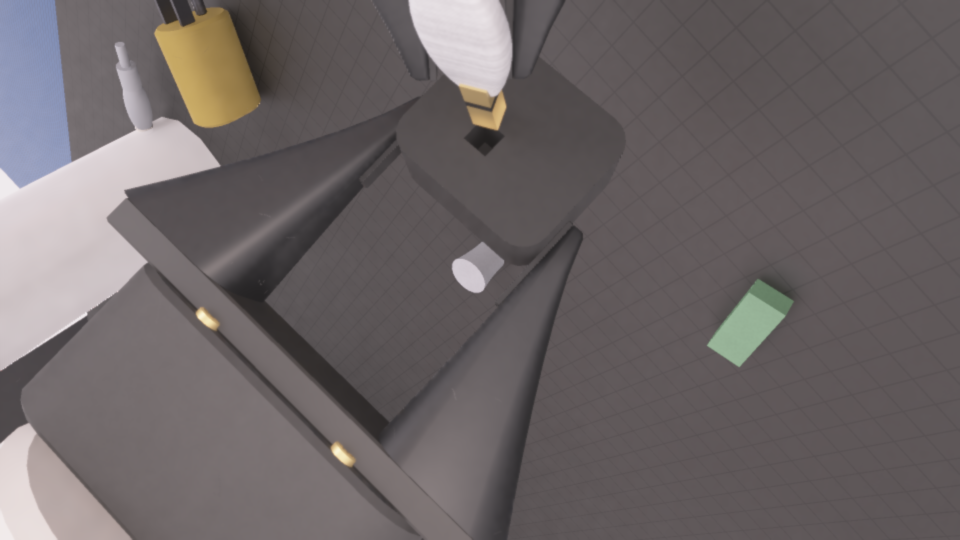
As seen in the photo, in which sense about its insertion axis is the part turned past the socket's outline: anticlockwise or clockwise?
anticlockwise
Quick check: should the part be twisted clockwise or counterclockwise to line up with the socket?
clockwise
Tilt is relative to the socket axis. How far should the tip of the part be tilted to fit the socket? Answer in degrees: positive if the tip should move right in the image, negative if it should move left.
-7°
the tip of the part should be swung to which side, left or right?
left
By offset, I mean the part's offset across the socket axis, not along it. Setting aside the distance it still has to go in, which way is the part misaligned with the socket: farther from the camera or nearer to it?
Farther
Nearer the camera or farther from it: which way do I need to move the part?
Nearer the camera.
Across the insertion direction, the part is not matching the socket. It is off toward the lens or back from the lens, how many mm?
Back from the lens, 3.3 mm.
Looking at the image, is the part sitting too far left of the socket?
No
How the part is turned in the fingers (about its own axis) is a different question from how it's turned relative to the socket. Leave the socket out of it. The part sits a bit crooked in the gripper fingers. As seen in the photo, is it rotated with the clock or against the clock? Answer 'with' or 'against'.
with
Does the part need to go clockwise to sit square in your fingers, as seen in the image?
No
